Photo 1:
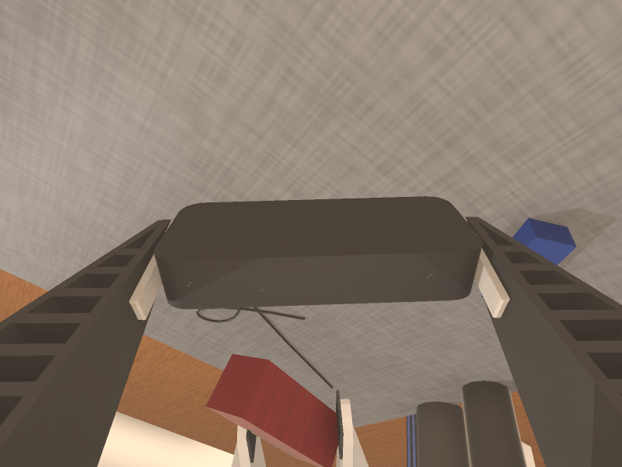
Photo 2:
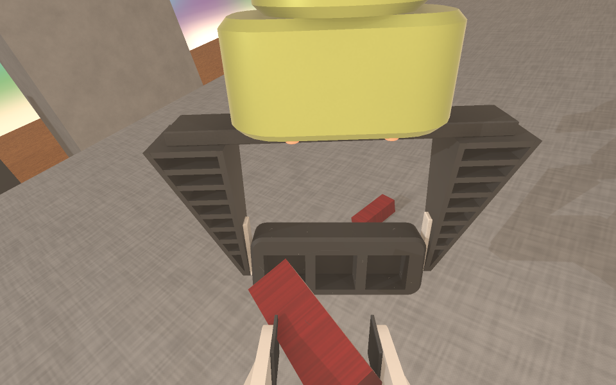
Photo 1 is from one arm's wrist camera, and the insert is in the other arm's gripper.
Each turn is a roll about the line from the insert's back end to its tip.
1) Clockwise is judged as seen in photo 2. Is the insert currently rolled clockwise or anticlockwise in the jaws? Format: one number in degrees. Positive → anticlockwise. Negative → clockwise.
26

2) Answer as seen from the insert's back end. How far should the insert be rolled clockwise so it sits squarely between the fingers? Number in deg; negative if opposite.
26
